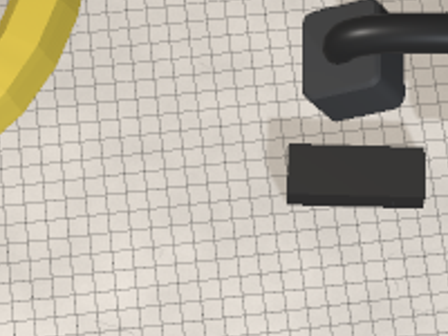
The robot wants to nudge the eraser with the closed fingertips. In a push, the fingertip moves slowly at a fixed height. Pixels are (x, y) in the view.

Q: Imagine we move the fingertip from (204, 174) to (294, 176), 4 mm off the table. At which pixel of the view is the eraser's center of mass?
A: (355, 176)

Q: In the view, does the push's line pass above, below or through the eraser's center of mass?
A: Through it

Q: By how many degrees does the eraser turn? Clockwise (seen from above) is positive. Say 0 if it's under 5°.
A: 0
